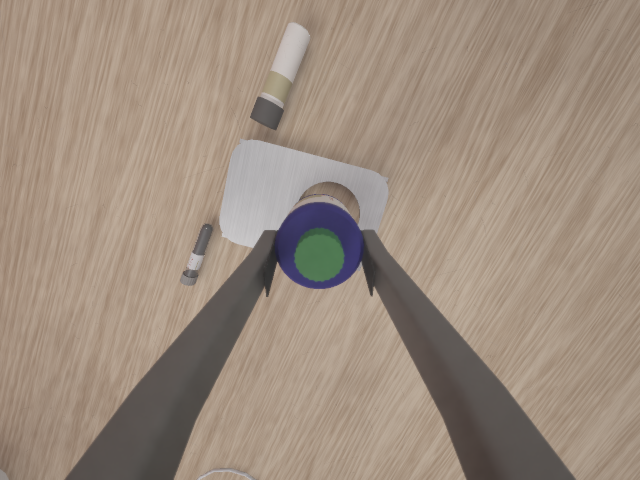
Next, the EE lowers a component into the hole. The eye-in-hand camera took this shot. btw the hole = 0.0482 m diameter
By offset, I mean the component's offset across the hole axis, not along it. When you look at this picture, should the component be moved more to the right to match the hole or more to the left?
right

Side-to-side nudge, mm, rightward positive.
6.3 mm

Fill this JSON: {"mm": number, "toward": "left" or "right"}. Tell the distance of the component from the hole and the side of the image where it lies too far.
{"mm": 6.3, "toward": "left"}

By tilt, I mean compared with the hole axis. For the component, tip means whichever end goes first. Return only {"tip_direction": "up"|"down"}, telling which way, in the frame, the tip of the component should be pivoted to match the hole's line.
{"tip_direction": "down"}

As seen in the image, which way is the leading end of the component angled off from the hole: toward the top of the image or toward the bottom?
top

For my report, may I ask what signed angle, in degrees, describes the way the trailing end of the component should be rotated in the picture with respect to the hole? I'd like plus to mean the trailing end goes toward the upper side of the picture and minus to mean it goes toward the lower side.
+2°

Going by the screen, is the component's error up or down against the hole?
The error is down on the screen.

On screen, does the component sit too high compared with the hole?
No
